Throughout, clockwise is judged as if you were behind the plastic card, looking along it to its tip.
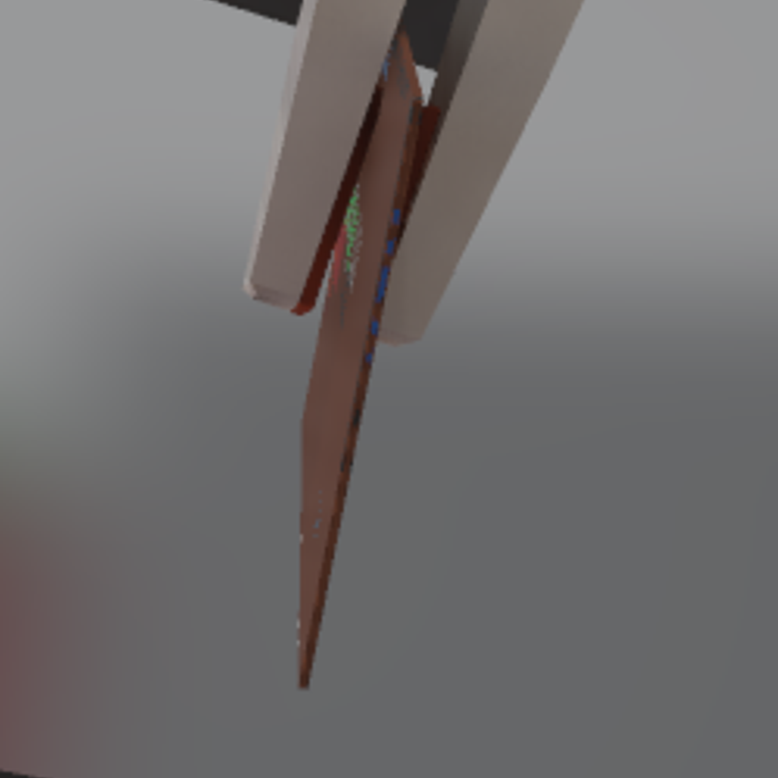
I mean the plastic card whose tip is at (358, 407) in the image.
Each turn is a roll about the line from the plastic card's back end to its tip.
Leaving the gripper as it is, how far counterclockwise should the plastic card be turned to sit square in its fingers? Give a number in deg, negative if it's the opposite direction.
9
